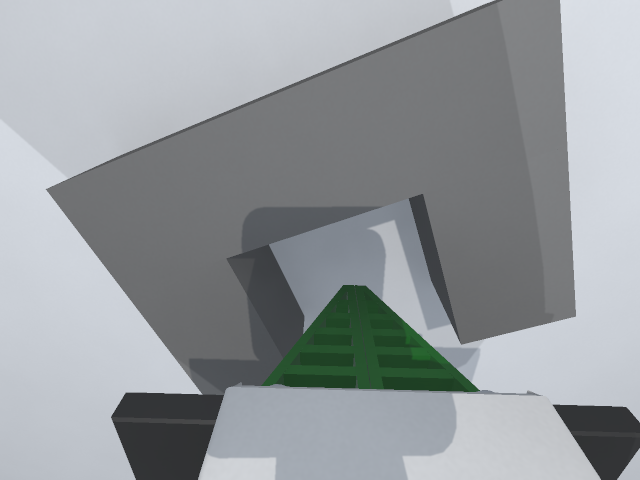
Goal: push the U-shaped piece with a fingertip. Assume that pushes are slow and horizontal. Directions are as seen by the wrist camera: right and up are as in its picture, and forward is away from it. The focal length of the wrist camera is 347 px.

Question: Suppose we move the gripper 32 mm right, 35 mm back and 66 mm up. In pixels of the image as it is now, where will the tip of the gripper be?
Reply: (514, 18)

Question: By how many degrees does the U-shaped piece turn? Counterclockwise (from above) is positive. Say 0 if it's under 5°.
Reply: 39

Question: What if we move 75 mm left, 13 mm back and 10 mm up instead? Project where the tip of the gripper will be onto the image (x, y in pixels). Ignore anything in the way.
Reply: (92, 264)

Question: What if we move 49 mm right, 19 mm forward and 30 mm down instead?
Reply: (478, 364)

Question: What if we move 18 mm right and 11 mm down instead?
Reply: (409, 327)

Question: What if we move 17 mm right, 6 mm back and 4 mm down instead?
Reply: (410, 309)
